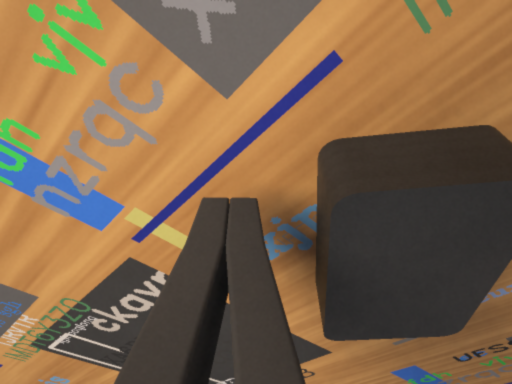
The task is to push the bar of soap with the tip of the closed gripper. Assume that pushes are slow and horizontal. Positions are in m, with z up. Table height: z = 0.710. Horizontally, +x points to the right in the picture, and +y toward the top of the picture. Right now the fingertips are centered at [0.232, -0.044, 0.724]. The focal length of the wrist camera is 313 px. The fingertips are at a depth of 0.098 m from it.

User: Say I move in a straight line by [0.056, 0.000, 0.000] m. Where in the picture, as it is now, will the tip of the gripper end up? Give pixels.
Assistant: [408, 226]

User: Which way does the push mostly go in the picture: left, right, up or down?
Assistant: right

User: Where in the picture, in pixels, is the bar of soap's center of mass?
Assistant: [398, 252]

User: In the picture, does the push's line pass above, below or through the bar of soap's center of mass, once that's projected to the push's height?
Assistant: Above it

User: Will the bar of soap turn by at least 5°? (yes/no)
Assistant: yes

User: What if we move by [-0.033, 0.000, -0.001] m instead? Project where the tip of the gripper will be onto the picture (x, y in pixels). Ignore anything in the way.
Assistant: [127, 222]

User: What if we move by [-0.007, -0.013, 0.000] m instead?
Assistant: [212, 251]
